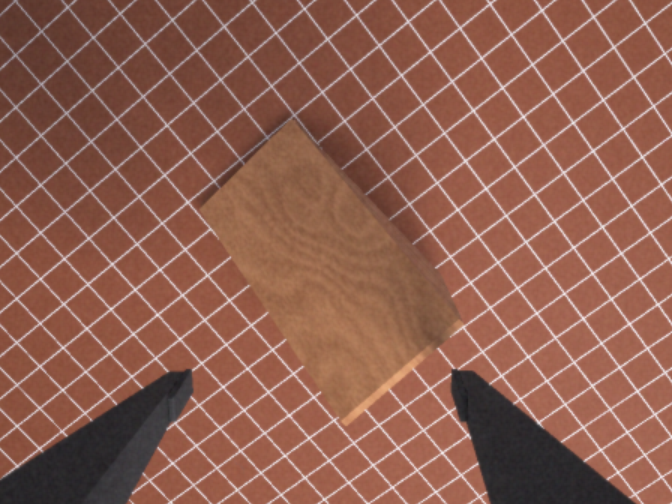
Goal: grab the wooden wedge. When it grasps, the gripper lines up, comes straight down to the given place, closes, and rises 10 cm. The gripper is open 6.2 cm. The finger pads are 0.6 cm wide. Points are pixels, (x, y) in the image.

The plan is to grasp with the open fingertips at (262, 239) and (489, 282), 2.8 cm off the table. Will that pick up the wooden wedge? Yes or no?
No
